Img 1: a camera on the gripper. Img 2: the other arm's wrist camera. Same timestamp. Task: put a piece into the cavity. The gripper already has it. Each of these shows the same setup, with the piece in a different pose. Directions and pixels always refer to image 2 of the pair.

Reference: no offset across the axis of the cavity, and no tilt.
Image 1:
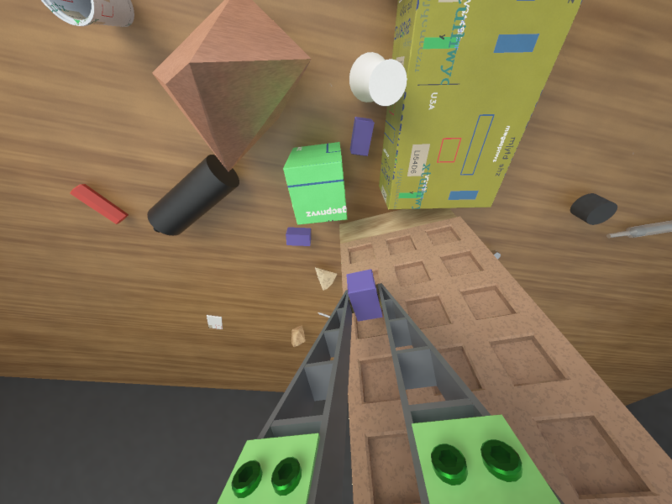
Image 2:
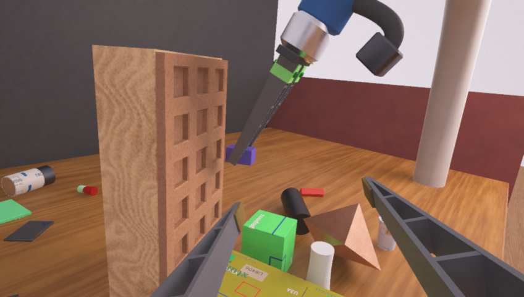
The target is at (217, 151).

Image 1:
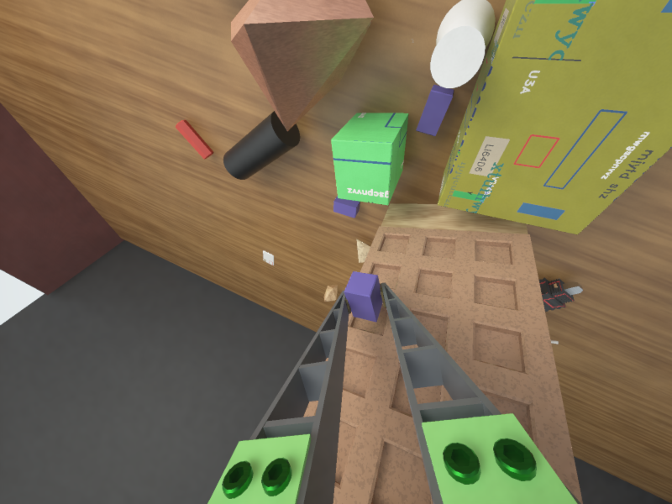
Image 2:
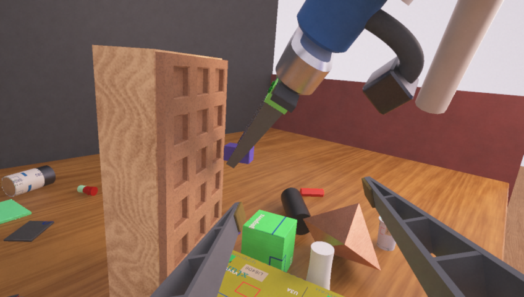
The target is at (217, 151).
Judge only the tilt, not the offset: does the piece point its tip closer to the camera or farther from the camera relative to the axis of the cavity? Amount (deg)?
0 degrees
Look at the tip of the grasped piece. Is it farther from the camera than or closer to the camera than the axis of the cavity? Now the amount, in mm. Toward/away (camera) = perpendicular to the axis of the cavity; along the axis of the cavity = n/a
closer, 1.4 mm

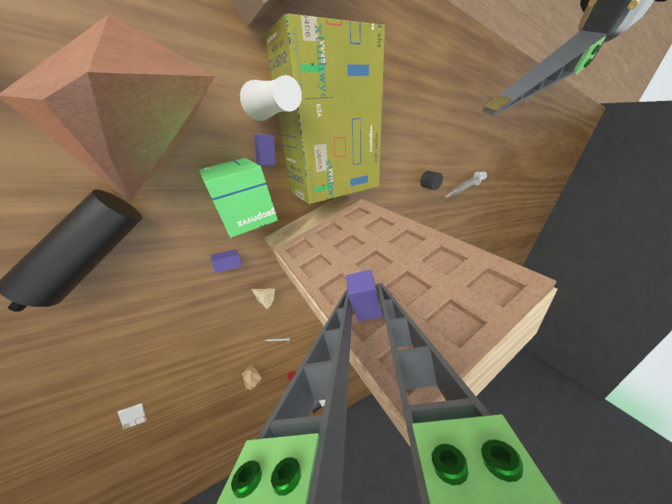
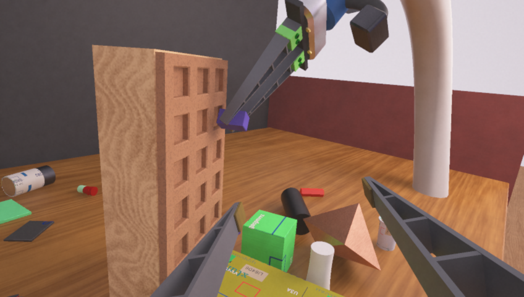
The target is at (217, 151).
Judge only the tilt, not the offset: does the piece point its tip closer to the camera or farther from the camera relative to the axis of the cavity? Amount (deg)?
closer, 1 degree
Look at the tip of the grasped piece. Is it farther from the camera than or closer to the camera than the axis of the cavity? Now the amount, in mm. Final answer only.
closer, 12.0 mm

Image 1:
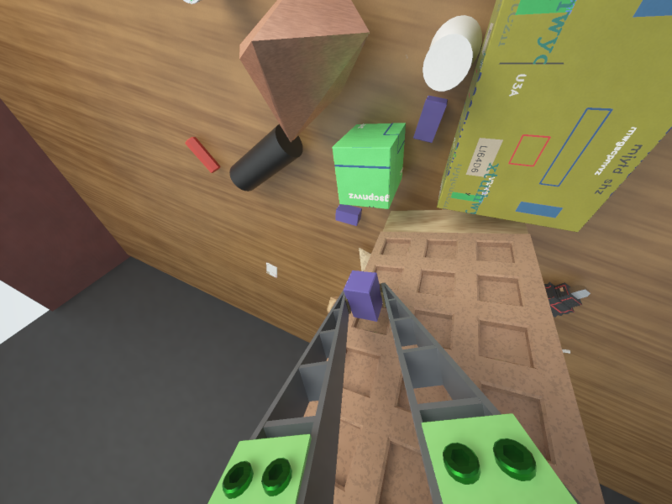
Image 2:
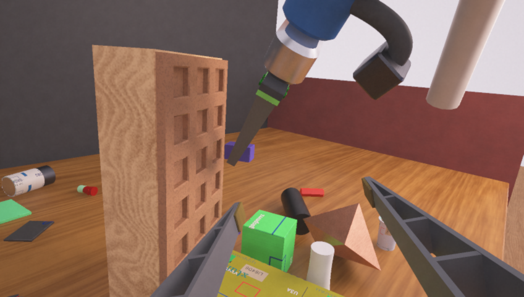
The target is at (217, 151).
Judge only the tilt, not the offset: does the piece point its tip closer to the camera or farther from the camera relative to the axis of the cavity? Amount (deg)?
0 degrees
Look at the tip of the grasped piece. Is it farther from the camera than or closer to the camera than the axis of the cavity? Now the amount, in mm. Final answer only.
closer, 0.4 mm
